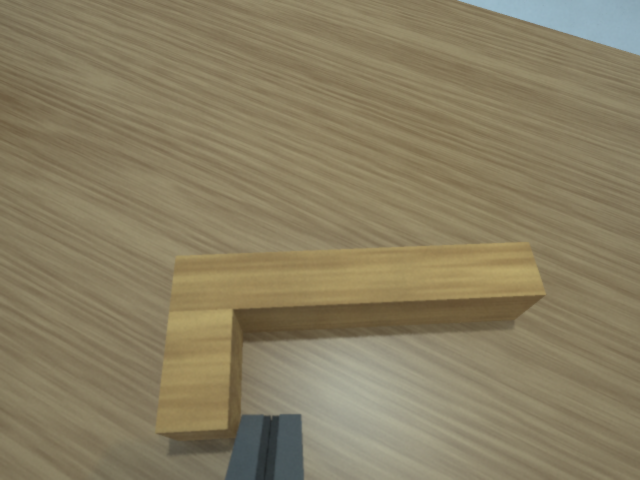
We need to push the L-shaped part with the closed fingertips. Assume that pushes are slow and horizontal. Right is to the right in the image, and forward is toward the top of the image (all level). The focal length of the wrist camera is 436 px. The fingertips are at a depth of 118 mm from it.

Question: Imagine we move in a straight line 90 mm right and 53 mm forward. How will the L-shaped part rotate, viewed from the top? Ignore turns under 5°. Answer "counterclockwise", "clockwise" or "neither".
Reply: counterclockwise
